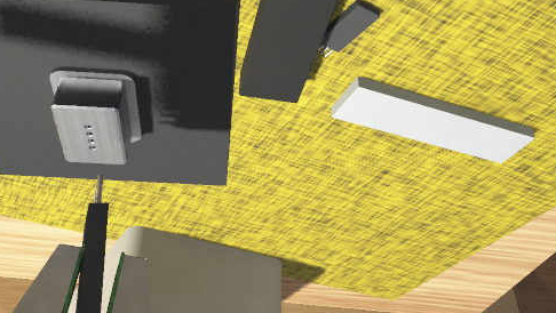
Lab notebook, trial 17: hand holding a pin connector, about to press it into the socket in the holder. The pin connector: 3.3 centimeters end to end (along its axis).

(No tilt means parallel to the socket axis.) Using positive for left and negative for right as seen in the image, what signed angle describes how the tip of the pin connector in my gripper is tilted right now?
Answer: 8°
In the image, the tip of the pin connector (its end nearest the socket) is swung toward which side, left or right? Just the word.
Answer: left
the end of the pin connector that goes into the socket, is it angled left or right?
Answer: left
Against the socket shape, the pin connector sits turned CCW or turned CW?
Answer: CW
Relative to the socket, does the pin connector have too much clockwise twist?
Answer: Yes.
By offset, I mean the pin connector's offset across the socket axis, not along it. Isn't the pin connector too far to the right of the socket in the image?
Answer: Yes
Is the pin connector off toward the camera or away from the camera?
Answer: away from the camera
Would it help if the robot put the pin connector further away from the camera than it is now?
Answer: No
